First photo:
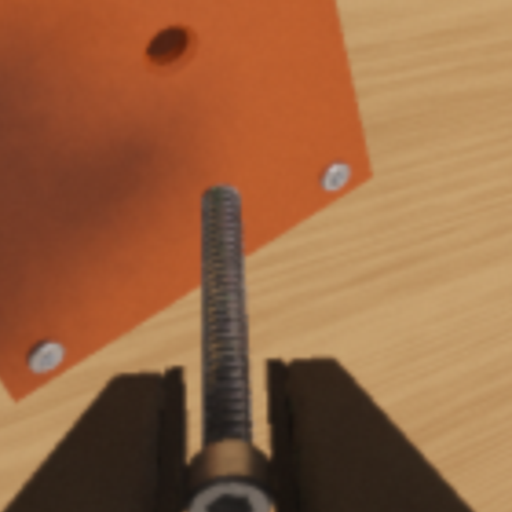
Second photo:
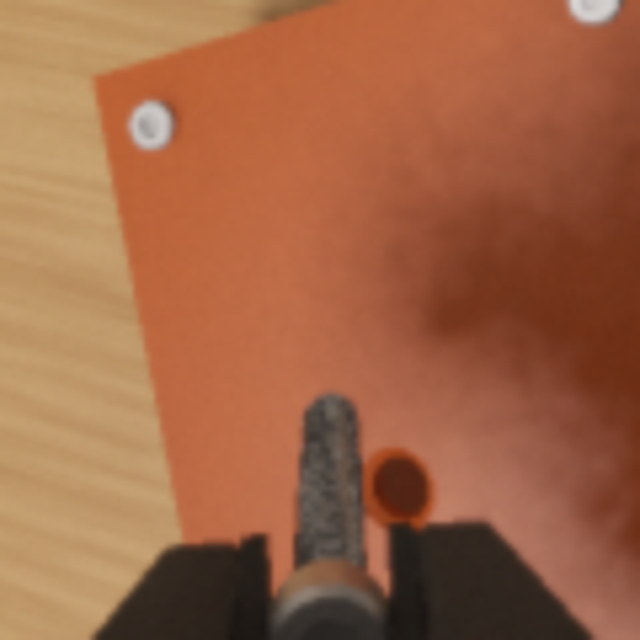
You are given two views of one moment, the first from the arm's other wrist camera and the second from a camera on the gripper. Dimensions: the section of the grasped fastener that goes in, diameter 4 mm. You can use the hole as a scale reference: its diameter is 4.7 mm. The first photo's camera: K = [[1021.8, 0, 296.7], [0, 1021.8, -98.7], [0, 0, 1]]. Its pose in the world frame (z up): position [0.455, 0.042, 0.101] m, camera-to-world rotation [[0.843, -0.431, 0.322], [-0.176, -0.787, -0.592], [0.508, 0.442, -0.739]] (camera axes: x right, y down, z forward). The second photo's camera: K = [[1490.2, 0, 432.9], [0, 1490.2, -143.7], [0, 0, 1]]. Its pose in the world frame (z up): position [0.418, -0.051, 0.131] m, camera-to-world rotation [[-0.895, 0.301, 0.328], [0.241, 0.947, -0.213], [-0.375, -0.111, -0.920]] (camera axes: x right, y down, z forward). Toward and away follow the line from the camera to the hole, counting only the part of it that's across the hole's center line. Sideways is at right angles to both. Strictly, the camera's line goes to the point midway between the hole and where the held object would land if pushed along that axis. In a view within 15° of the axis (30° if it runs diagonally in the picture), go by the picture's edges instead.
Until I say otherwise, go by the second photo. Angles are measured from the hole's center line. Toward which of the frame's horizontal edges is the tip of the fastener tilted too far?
Toward the top edge
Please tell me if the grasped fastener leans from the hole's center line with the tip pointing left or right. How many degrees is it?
Left, 26°
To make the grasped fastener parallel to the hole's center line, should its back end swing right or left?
Left
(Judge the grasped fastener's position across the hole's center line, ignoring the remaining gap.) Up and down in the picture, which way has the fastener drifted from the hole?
Up
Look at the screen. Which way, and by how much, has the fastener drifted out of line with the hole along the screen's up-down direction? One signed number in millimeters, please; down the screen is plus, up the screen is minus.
-8.3 mm
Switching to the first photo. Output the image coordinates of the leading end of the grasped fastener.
(221, 198)
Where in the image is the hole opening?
(171, 50)
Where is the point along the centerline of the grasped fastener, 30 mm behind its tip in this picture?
(228, 485)
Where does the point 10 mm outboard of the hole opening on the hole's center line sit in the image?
(214, 107)
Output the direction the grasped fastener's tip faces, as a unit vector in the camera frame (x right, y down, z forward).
[-0.09, -0.41, 0.91]
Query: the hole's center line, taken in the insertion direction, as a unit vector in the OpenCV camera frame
[-0.51, -0.44, 0.74]
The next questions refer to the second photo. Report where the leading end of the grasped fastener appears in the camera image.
(330, 419)
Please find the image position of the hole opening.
(396, 490)
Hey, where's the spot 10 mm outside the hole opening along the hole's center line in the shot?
(339, 530)
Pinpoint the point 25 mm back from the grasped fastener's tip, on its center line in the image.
(329, 587)
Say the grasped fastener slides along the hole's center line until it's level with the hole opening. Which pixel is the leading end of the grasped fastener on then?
(408, 377)
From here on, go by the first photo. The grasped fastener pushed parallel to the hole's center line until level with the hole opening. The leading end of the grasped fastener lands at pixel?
(163, 115)
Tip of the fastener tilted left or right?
Right
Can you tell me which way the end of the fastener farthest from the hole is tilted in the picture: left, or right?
Left
